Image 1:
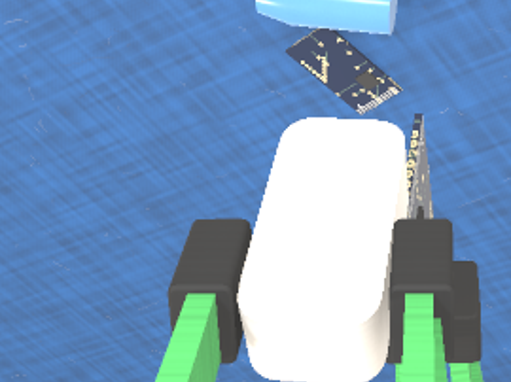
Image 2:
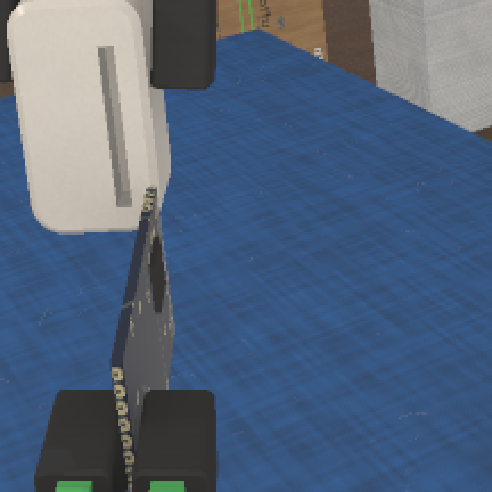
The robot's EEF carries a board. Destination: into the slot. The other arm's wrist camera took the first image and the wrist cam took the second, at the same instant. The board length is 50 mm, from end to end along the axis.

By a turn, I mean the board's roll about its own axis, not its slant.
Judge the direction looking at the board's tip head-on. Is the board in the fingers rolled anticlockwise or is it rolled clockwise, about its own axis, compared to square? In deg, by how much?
clockwise, 4°
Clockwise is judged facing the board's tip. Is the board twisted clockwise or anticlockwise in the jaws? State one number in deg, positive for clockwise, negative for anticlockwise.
4
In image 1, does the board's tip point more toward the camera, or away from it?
toward
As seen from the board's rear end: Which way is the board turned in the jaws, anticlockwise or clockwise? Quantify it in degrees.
anticlockwise, 4°
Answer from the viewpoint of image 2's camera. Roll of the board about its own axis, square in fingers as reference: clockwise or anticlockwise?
anticlockwise
